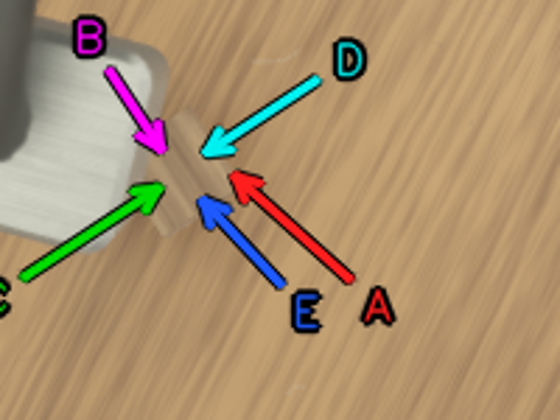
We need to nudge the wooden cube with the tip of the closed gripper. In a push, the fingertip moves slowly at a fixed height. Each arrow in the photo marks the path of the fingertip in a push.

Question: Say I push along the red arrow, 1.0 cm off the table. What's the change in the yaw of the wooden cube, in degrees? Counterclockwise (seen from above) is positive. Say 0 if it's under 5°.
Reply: 28
